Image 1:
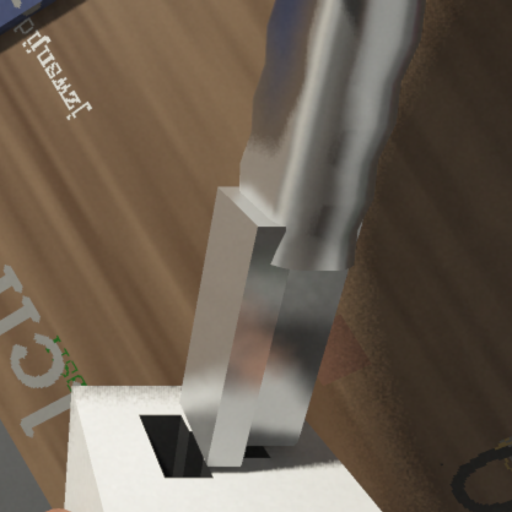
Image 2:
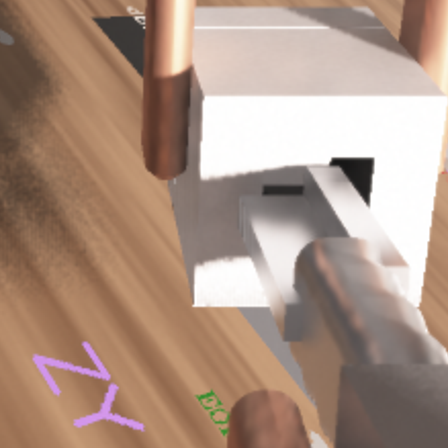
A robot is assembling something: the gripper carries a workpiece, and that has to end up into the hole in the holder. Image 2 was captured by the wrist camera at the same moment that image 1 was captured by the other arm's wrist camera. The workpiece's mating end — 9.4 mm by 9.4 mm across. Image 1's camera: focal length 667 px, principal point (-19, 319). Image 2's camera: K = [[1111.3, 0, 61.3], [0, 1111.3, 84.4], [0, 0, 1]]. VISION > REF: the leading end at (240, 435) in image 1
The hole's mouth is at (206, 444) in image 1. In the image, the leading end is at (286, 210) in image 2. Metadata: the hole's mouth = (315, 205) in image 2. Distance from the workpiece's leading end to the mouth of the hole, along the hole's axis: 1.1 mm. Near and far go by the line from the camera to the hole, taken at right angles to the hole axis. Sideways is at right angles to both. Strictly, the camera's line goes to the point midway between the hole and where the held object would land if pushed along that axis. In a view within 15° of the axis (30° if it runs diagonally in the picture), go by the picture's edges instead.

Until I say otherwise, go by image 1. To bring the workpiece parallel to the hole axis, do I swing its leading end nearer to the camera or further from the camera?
Nearer

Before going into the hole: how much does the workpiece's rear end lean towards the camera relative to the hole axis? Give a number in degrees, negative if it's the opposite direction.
4.9

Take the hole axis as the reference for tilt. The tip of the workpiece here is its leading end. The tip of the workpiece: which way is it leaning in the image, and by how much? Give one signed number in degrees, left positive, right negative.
2.3°

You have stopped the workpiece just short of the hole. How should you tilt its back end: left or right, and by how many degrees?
Left, 2.3°

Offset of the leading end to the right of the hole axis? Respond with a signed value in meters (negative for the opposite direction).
0.003

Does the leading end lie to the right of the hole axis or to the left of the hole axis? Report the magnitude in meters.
Right, 0.003 m
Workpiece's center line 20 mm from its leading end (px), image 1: (287, 240)
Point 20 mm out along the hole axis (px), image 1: (237, 244)
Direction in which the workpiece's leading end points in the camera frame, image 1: [0.00, 0.88, 0.48]
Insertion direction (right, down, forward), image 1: [0.00, 0.92, 0.40]
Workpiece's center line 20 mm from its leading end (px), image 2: (335, 305)
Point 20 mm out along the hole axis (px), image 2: (369, 319)
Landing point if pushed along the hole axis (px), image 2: (284, 205)
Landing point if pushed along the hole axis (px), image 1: (238, 444)

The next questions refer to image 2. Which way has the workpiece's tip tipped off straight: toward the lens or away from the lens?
Away from the lens, by 4.9°.

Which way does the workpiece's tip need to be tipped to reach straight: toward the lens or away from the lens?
Toward the lens, by 4.9°.
